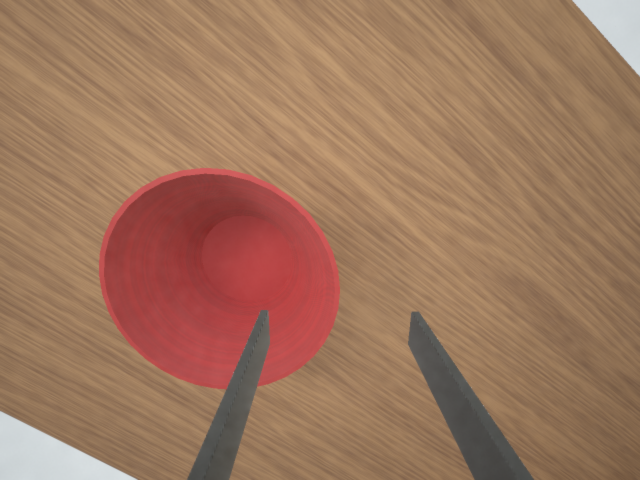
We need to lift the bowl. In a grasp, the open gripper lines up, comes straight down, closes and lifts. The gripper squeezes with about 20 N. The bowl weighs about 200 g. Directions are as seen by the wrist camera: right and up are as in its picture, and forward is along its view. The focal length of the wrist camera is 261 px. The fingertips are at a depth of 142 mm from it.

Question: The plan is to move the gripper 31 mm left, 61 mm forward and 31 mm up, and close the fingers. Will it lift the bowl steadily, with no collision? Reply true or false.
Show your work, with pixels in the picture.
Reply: Open fingertips: (245, 260) and (343, 261)
Their height above the table: 46 mm
Way in: clear.
The fingers overlap it by 25 mm from their tips.
Width at the pads: 21 mm
Once gripped, the pads press on it about 20° from head-on.
Weight: about 200 g
Center of mass: (237, 270), 75 mm horizontally from the middle of where it's gripped
That's more twist than the pads can resist.
Answer: false

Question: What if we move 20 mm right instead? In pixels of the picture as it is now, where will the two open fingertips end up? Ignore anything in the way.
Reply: (306, 327) and (446, 328)

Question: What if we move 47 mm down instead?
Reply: (269, 413) and (409, 415)
